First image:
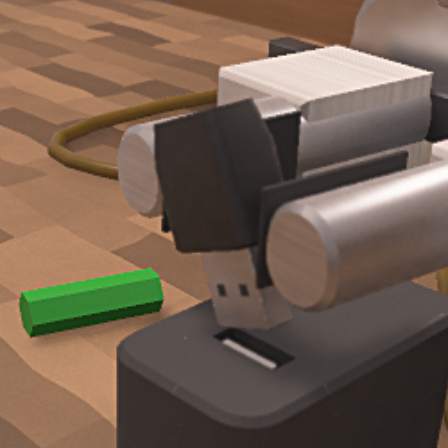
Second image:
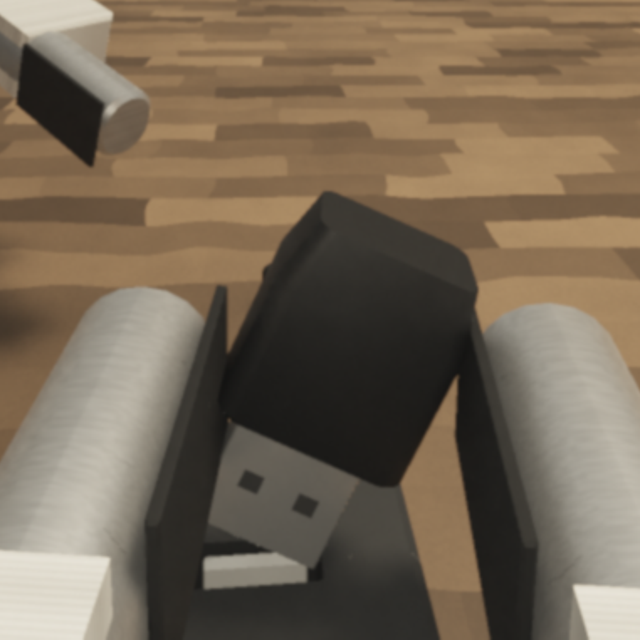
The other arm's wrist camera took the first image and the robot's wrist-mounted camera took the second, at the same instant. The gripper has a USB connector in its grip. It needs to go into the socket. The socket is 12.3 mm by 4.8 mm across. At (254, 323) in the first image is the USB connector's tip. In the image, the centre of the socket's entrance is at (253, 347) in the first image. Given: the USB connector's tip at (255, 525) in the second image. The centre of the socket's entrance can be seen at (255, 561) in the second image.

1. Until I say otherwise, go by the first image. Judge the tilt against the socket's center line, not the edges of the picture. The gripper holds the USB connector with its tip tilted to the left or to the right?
The tip is tilted to the right.
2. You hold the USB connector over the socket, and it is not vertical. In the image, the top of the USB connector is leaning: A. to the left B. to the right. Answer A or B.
A
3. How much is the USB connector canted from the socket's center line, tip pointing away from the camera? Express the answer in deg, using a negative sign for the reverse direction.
-16
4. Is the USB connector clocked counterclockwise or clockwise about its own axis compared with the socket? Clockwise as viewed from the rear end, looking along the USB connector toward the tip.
clockwise
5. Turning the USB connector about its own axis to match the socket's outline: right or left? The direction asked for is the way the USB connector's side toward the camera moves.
right
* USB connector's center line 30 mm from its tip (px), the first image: (202, 117)
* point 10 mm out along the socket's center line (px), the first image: (257, 285)
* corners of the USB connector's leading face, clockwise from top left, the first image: (218, 327), (242, 317), (293, 320), (268, 330)
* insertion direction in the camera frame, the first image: [0.01, 0.88, 0.47]
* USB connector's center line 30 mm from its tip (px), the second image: (393, 247)
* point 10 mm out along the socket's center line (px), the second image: (255, 468)
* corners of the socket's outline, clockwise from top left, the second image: (190, 543), (318, 535), (324, 580), (187, 590)
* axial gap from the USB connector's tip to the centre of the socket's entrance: 4 mm
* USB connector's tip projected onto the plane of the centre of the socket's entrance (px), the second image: (255, 561)
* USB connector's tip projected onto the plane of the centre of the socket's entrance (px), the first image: (253, 347)
